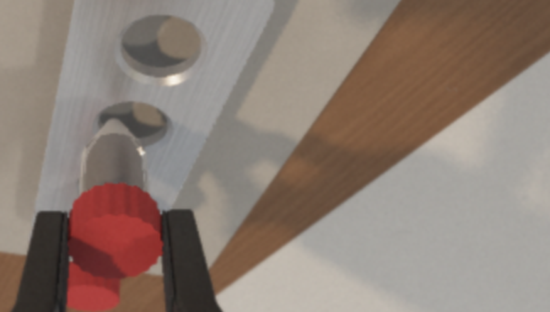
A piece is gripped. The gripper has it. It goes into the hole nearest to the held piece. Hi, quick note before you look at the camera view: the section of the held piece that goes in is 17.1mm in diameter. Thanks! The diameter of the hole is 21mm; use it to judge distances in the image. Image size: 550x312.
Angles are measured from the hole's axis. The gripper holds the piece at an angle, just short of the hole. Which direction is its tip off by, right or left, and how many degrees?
Left, 3 degrees
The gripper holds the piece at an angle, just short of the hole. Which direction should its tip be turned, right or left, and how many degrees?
Right, 3 degrees
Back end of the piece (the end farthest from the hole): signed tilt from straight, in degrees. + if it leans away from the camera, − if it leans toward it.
-12°
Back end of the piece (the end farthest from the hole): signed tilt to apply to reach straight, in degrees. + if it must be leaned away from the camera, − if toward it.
12°
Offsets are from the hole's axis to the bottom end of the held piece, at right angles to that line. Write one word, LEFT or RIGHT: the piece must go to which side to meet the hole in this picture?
RIGHT
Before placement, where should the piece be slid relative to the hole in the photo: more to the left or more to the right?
It should be slid more to the right.
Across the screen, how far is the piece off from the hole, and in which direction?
5.5 mm to the left
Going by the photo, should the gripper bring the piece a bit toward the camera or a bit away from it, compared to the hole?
A bit away from the camera, 8.1 mm.
